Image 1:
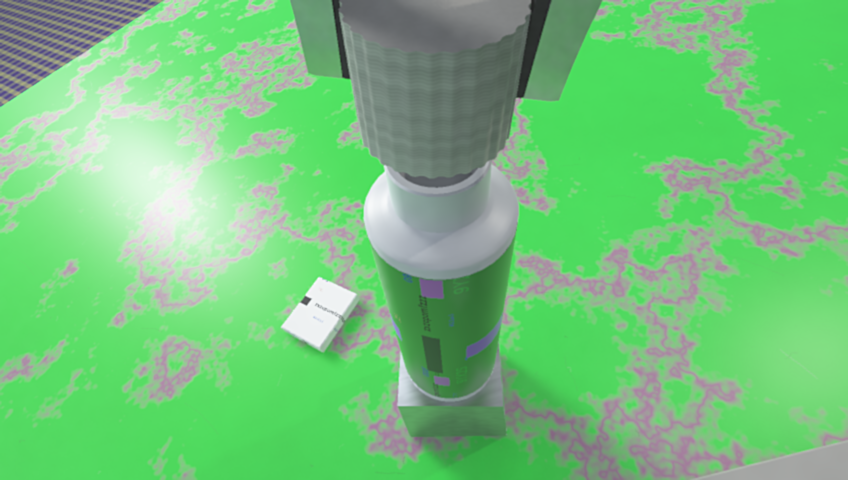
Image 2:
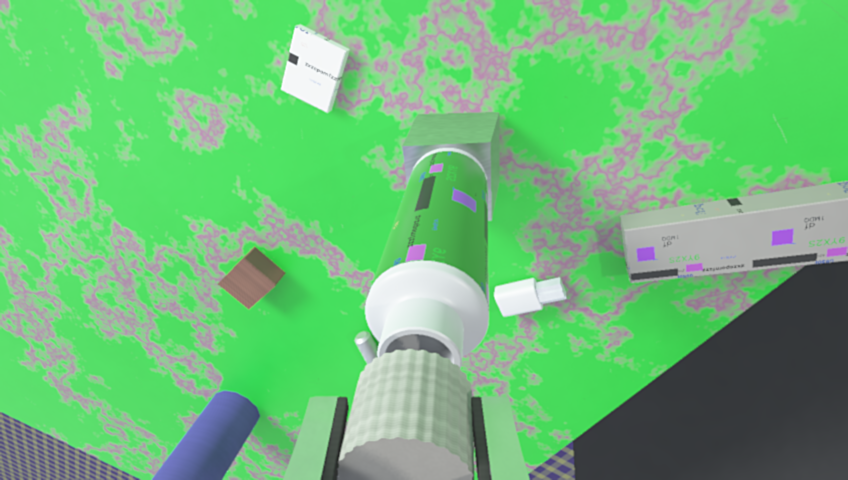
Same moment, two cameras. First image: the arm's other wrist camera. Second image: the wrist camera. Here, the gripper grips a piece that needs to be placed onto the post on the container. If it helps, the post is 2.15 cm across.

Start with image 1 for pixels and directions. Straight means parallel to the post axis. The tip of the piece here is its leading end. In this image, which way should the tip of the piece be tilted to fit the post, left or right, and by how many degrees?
Right, 2.8 degrees

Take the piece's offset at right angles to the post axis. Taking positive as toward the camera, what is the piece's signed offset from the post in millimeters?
+1.2 mm

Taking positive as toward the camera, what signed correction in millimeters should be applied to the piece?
-1.2 mm
